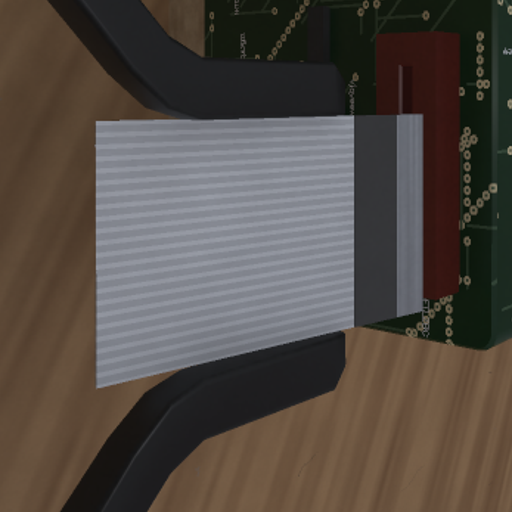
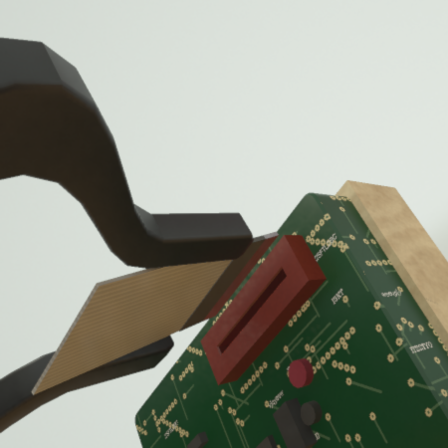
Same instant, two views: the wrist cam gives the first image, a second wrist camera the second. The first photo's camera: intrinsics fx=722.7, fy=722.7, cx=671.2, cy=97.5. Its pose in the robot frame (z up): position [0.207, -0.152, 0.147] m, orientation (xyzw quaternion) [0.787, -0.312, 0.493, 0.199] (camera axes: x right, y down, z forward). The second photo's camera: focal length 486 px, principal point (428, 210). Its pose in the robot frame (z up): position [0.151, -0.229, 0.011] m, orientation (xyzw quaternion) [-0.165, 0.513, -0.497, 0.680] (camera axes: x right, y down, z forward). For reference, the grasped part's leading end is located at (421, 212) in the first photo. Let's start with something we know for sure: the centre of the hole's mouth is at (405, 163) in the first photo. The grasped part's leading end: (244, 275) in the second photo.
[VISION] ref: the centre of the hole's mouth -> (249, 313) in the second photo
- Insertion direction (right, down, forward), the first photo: [0.43, 0.00, 0.90]
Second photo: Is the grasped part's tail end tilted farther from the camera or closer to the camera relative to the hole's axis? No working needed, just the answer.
Closer
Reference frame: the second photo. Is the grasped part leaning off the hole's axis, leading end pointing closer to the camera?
No
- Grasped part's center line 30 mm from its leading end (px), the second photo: (113, 324)
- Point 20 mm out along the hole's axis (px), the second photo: (160, 325)
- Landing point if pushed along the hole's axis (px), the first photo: (433, 209)
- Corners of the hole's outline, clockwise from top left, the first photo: (400, 66), (410, 66), (410, 262), (400, 260)
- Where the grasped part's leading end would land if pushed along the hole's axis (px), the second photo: (254, 275)
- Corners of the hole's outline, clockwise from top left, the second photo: (281, 268), (285, 276), (220, 354), (217, 346)
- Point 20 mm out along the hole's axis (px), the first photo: (286, 177)
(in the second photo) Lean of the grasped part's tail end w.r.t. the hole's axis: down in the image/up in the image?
Down
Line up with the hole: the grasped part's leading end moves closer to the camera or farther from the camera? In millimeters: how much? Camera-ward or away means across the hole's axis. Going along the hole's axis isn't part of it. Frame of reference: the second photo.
Farther, 2.3 mm
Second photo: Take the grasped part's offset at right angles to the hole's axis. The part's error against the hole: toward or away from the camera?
Toward
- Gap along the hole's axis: 2.5 mm
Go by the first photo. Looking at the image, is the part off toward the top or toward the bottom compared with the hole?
It's off toward the bottom of the image.
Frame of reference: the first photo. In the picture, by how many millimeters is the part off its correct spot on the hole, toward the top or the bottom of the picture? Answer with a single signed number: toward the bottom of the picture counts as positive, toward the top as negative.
+7.5 mm
